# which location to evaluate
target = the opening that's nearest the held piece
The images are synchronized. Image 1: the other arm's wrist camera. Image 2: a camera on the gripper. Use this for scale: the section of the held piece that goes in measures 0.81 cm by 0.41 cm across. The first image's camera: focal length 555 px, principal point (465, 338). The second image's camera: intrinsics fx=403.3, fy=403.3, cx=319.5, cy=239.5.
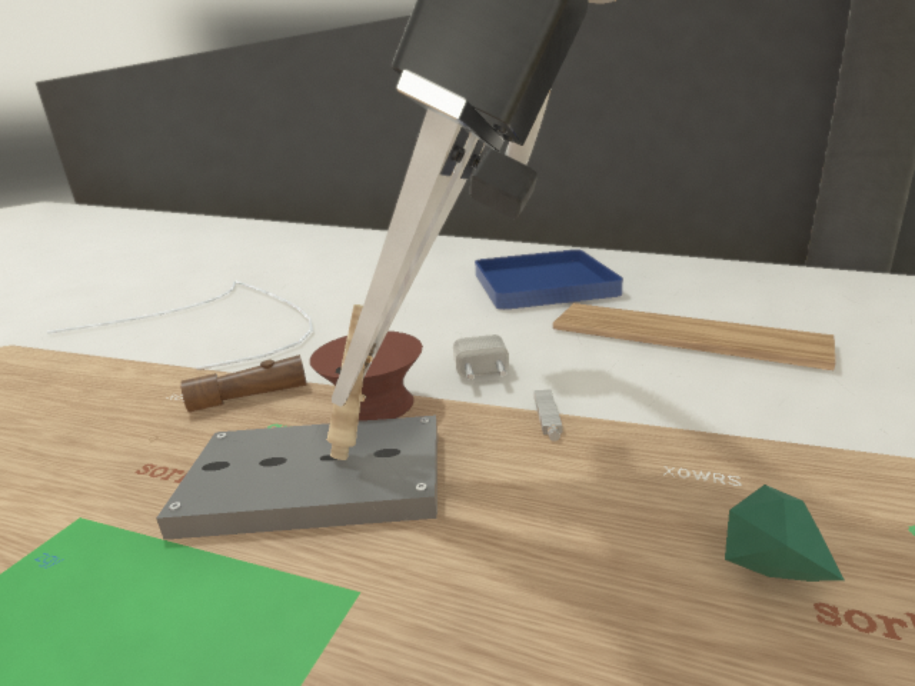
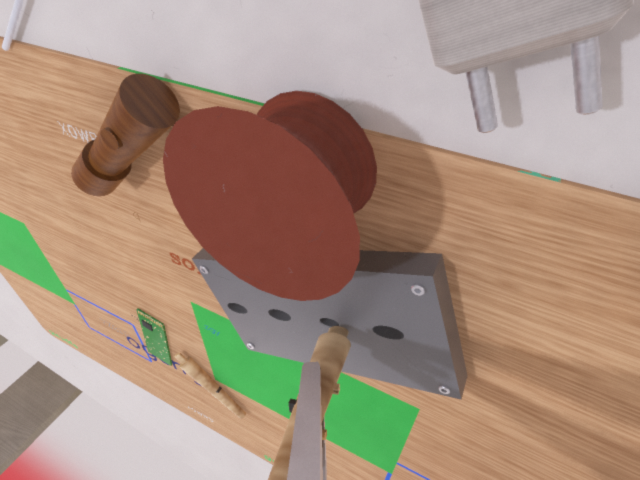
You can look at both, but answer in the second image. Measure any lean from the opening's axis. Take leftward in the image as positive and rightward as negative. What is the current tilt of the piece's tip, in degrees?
6°
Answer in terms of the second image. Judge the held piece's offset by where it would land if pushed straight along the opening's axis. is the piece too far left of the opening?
no
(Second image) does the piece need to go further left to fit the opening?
yes
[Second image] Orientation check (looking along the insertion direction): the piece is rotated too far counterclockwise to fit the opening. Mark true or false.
False
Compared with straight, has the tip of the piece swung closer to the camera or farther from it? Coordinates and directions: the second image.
farther
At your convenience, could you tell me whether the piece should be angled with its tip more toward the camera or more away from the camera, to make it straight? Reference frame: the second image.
Toward
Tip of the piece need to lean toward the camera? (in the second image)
Yes
